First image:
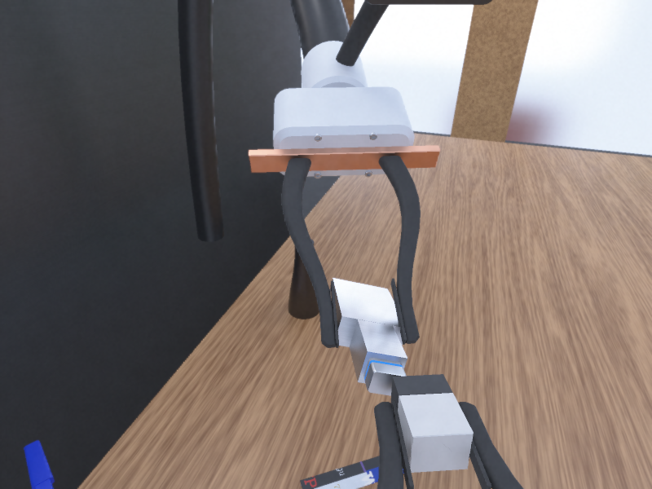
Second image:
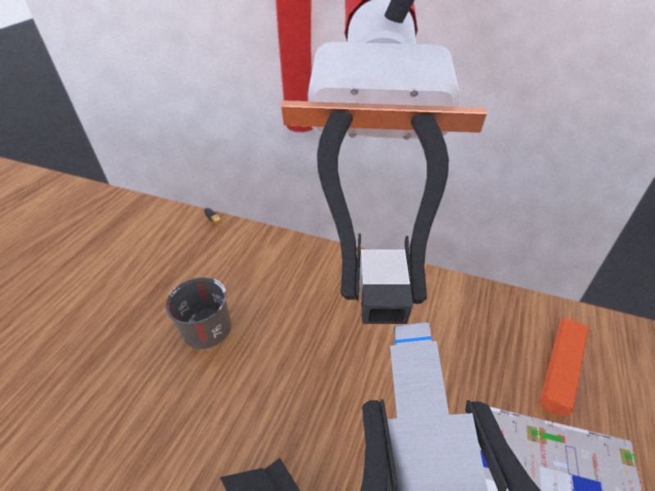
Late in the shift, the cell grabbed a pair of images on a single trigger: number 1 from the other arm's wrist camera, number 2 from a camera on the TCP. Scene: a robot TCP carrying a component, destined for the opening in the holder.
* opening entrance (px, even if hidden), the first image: (416,391)
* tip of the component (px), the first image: (387,384)
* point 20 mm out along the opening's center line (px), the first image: (402,357)
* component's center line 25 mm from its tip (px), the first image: (374,347)
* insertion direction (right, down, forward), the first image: [0.07, 0.36, -0.93]
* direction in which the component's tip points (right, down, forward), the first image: [0.08, 0.32, -0.94]
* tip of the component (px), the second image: (411,329)
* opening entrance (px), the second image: (386,315)
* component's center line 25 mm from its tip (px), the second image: (420,394)
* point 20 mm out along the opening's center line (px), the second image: (391,363)
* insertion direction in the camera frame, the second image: [0.00, -0.78, 0.63]
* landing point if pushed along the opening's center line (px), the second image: (410,316)
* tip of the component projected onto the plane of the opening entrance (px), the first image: (390,394)
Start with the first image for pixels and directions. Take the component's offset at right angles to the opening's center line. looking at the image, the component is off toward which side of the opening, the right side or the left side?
the left side
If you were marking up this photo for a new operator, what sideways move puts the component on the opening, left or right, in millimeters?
Right, 9.3 mm
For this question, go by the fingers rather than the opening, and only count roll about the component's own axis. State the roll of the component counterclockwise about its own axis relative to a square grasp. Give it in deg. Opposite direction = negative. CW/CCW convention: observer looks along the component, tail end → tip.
14.9
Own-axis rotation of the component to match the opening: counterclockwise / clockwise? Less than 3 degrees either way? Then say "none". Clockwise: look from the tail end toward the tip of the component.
clockwise
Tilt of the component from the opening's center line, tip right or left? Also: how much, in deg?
right, 1.2 degrees
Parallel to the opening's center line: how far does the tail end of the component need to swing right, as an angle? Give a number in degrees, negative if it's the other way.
1.2
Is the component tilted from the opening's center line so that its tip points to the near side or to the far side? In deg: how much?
near side, 2.2 degrees
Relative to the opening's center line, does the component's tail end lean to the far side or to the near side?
far side
